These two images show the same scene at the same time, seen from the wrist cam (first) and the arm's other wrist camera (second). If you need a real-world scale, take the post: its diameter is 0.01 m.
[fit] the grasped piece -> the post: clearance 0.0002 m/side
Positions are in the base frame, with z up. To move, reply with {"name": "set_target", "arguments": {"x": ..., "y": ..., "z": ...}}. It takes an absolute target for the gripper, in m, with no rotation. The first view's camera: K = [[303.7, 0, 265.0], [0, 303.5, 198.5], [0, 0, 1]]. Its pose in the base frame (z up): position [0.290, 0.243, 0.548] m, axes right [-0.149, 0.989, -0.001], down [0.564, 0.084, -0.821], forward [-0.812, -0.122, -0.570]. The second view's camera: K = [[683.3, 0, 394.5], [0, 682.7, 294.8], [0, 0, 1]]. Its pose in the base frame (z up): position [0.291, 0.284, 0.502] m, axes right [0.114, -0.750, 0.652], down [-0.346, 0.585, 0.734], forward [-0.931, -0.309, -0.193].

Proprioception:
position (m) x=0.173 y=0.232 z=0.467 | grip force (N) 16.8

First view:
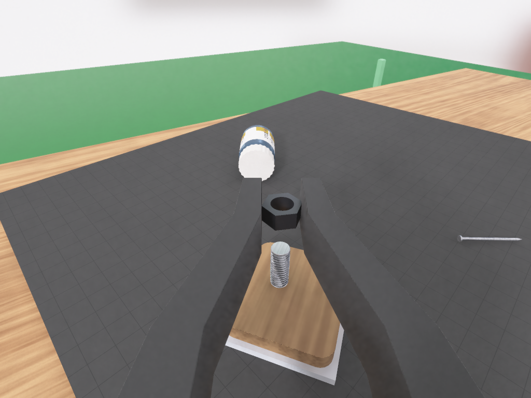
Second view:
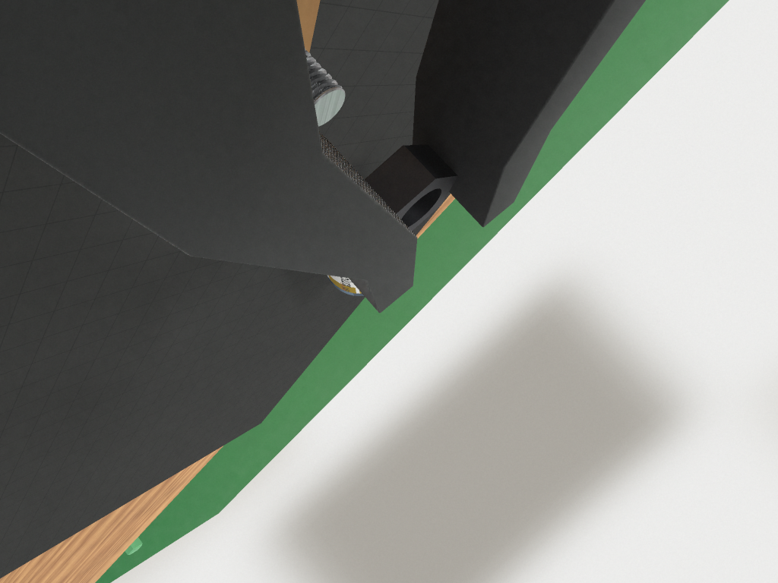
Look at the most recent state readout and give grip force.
16.8 N
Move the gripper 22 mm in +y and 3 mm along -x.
{"name": "set_target", "arguments": {"x": 0.170, "y": 0.254, "z": 0.467}}
